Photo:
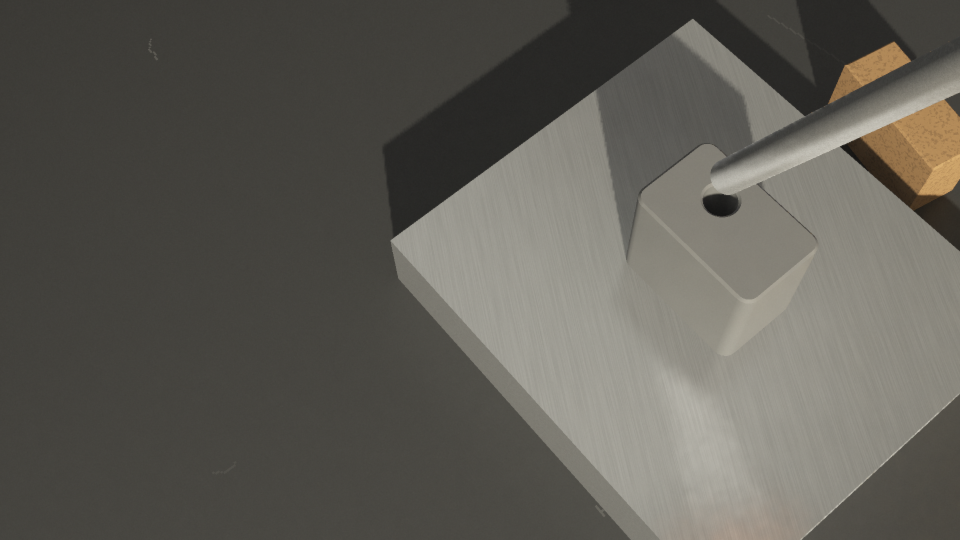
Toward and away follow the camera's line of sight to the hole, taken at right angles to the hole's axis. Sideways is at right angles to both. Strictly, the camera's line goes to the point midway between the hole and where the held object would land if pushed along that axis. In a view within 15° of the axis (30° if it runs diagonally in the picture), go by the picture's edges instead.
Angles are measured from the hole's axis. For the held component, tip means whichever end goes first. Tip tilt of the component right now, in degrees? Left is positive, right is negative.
+21.8°
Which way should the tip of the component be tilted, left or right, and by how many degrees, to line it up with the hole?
Right, 21.8 degrees
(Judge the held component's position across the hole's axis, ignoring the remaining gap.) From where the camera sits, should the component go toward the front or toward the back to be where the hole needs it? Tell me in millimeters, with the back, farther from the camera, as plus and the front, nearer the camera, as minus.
+3.6 mm
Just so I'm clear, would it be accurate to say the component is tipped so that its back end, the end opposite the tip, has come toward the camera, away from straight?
Yes
